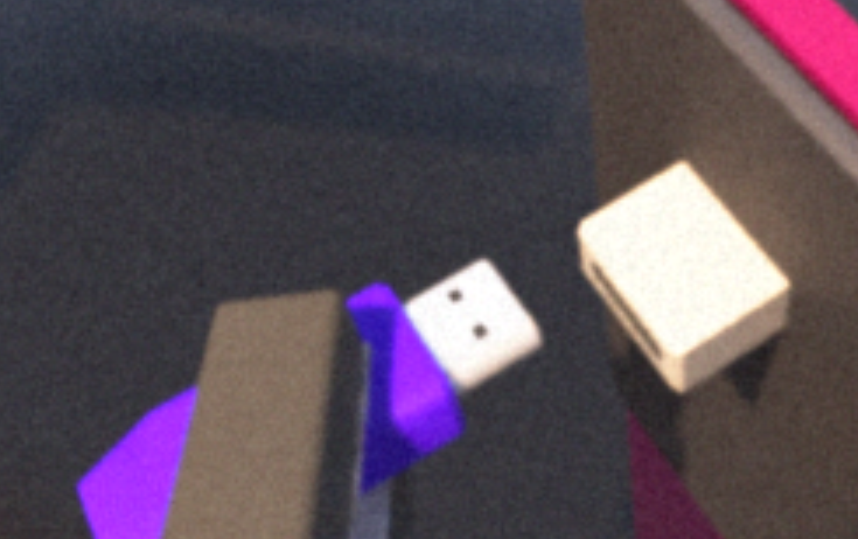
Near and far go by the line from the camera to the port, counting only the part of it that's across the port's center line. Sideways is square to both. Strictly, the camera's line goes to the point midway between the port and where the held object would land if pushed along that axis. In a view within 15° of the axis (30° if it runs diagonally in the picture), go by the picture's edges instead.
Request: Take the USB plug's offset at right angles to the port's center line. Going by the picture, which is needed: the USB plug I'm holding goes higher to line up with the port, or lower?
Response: lower
